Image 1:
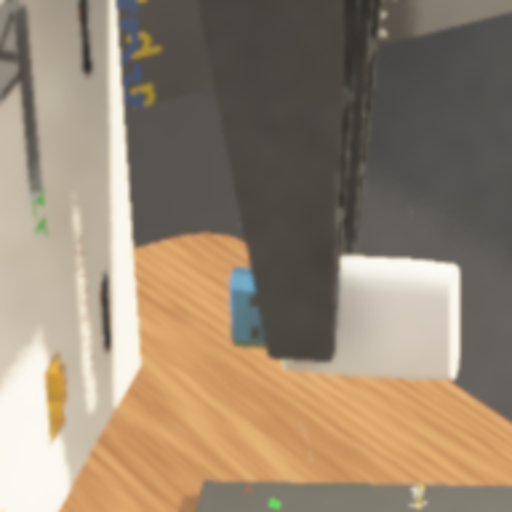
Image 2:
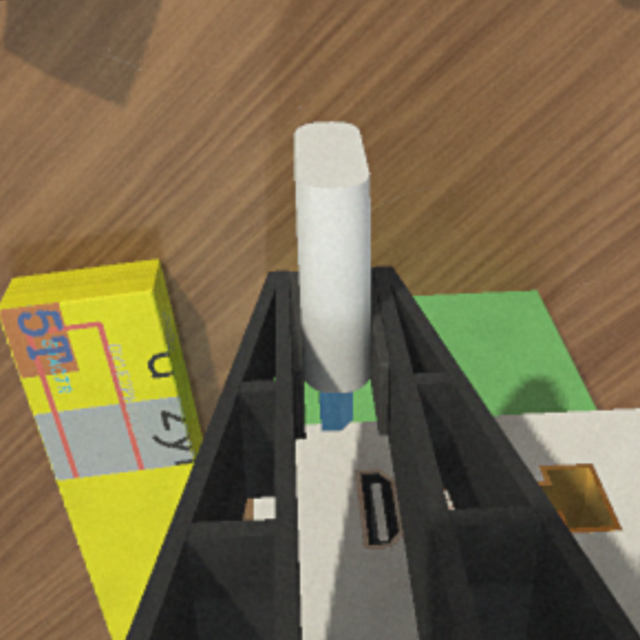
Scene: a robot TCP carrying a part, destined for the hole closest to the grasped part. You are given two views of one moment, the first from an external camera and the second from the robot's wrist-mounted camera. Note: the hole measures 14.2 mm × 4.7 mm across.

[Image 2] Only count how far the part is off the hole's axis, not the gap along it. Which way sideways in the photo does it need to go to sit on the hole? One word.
right
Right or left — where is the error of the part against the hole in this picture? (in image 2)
Left
